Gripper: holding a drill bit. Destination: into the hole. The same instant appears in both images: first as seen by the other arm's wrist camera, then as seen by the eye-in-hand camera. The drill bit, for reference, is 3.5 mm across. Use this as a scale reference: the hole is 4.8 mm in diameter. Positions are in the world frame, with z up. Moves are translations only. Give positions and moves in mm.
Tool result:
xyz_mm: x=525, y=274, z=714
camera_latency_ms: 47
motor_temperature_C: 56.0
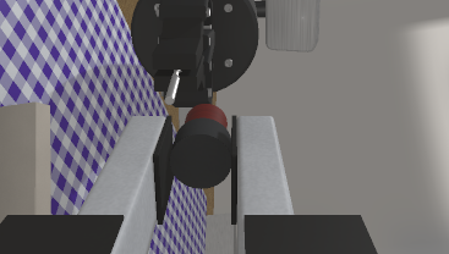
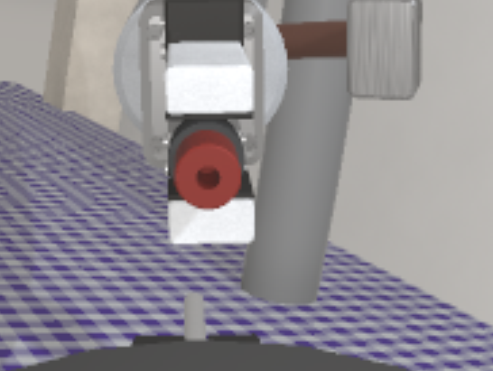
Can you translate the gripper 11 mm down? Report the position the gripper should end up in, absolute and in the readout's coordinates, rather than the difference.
x=525, y=274, z=703
